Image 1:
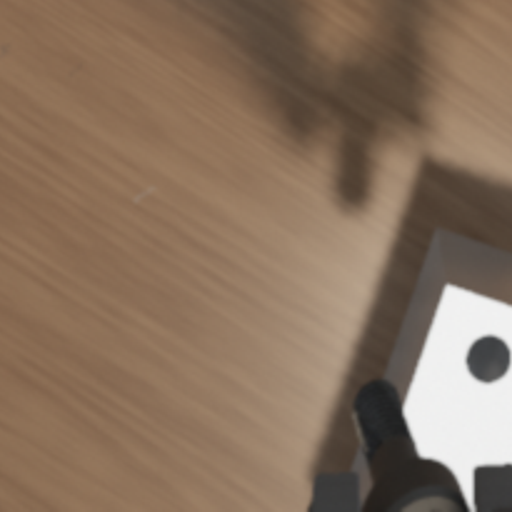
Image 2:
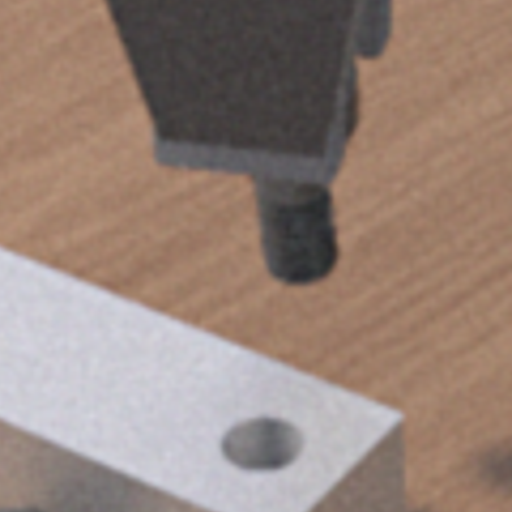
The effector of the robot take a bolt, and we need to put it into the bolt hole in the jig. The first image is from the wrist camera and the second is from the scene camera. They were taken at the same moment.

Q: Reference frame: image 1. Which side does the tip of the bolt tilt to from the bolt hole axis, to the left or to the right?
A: left

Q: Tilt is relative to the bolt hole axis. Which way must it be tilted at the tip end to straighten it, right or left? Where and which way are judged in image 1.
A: right
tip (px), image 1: x=375, y=403
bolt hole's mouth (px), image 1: x=488, y=359
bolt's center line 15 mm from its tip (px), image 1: x=398, y=474
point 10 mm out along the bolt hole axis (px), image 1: x=498, y=400
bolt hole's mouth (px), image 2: x=262, y=444
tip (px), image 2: x=301, y=258
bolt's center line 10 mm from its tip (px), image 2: x=293, y=195
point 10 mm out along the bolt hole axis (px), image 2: x=258, y=367
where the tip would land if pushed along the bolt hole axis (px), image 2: x=303, y=318
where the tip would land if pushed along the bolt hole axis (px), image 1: x=374, y=369

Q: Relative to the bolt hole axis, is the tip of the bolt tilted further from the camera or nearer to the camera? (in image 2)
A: further

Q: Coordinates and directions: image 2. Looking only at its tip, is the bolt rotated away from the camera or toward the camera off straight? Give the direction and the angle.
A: Away from the camera, 12°
